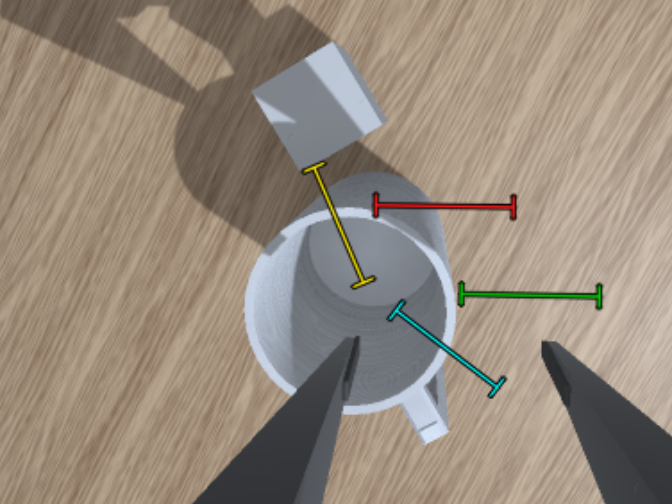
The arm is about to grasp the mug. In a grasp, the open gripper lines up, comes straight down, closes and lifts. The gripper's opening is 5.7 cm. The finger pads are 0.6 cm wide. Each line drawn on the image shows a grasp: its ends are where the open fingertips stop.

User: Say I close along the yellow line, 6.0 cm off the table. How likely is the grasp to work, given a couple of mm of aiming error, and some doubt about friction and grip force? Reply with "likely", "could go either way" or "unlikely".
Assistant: likely
